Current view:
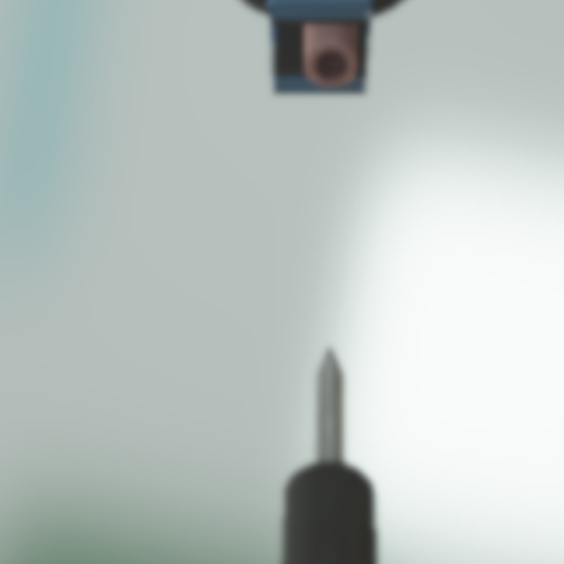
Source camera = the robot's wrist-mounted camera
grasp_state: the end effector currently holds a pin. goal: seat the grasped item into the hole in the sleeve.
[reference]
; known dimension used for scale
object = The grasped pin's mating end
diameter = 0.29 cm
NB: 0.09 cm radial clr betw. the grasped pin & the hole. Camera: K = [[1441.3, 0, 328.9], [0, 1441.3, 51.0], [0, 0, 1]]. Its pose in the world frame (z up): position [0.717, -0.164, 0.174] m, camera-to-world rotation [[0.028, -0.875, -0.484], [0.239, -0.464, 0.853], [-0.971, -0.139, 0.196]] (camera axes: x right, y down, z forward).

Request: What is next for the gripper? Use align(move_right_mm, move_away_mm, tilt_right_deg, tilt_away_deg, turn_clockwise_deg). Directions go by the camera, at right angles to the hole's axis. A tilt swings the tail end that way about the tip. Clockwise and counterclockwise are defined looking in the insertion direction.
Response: align(0.1, 0.3, 0, 1, 0)
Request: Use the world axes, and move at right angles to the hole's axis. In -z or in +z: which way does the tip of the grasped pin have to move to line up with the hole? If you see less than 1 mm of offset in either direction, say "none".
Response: none
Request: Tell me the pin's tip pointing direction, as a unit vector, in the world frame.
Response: [-0.01, 0.97, 0.24]
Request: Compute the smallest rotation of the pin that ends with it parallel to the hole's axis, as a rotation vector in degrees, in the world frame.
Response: [0, 0, -1]
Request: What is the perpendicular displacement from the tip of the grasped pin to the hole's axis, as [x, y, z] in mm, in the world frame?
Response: [-0.3, 0.0, -0.1]
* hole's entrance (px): [331, 65]
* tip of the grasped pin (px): [330, 347]
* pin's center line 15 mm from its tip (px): [330, 453]
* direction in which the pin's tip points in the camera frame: [0.00, -0.47, 0.88]
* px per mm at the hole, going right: 7.3
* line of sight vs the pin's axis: 40 degrees
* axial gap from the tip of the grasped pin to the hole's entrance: 58.8 mm
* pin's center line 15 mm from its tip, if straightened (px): [330, 454]
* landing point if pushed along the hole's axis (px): [330, 64]
